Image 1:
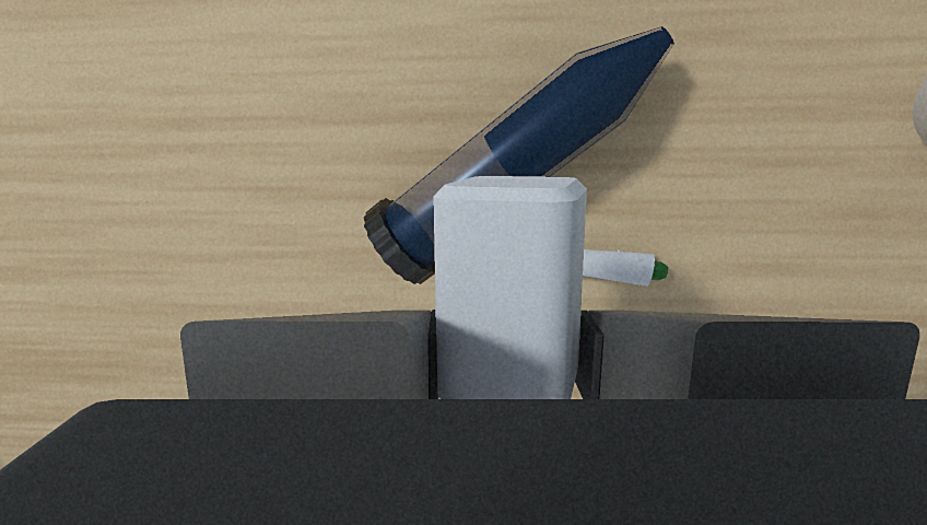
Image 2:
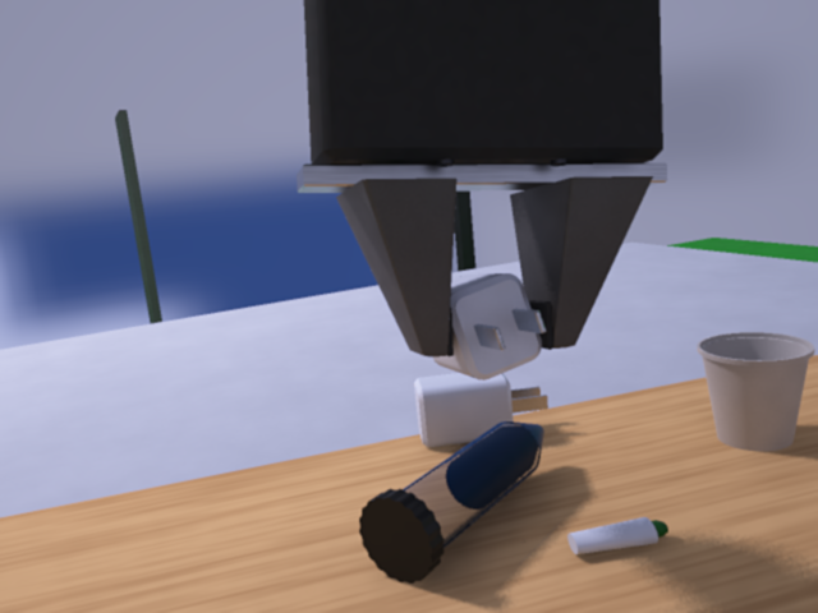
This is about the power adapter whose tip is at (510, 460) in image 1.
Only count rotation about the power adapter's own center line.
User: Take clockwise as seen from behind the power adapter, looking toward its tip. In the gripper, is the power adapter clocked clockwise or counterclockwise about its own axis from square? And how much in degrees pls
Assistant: clockwise, 17.8°

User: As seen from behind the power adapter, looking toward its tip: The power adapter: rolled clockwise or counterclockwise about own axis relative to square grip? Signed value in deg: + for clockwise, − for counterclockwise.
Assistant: +17.8

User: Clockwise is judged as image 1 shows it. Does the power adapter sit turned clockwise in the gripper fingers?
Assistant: yes

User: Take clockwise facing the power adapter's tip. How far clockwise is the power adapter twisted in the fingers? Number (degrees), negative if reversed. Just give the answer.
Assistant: -17.8
